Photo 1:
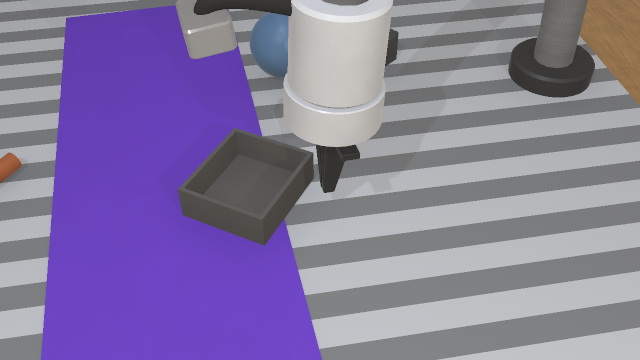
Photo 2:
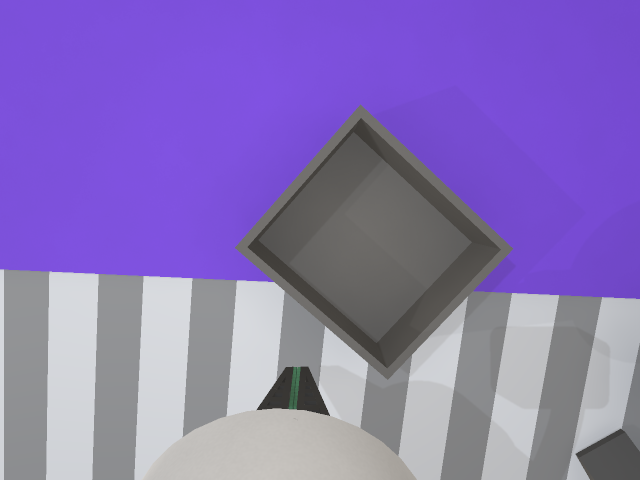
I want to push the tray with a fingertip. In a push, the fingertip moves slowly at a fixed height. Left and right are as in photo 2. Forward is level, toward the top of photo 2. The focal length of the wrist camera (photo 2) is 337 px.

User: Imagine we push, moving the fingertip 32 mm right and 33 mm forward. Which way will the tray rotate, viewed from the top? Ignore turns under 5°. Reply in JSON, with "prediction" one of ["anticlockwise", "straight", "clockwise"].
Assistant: {"prediction": "anticlockwise"}

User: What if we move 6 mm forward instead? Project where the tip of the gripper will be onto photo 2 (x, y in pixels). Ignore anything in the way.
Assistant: [297, 363]

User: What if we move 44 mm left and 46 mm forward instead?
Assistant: [202, 284]
